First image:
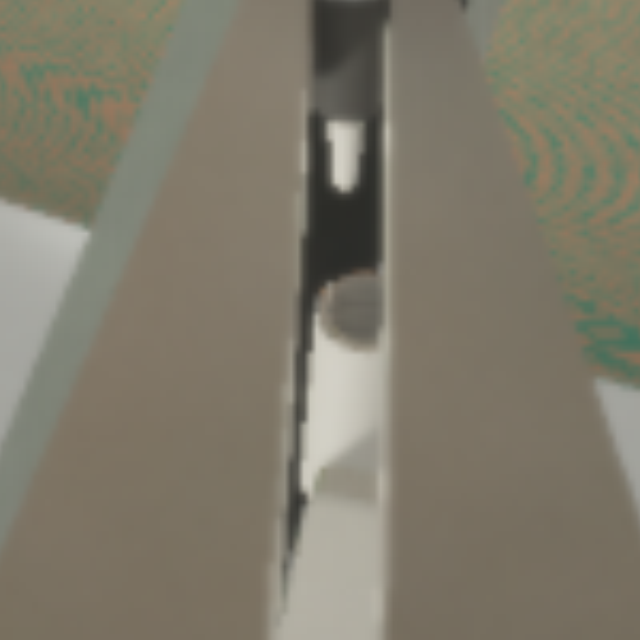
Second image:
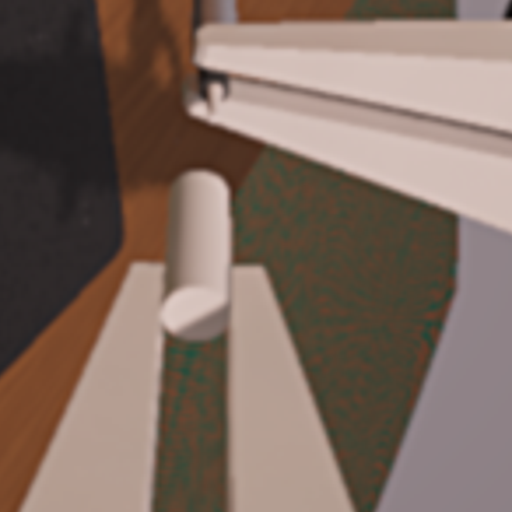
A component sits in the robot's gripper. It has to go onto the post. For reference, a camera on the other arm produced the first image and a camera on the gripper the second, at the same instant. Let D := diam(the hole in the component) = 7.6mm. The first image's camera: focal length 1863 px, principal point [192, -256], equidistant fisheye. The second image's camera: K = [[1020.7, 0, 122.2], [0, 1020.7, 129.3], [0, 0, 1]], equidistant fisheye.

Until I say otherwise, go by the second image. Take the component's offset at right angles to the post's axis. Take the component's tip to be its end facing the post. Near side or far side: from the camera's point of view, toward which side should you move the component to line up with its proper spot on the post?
Near side
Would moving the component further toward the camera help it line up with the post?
Yes
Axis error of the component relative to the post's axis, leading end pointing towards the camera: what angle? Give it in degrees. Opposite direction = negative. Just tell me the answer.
-2
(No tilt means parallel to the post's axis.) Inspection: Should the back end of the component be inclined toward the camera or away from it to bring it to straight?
The back end should be inclined 2° away from the camera.
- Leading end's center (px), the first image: [366, 310]
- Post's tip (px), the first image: [345, 180]
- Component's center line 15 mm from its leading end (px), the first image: [356, 396]
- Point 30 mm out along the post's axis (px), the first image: [337, 374]
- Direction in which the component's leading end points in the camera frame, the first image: [0.00, -0.81, -0.59]
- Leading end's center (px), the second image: [198, 195]
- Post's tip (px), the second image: [214, 118]
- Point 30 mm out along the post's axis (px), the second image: [213, 214]
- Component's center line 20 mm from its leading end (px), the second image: [197, 267]
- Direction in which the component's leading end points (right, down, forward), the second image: [0.07, -0.48, 0.87]
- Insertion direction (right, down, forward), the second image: [0.08, -0.52, 0.85]
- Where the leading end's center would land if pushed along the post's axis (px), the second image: [200, 128]
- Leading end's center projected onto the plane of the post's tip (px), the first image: [374, 163]
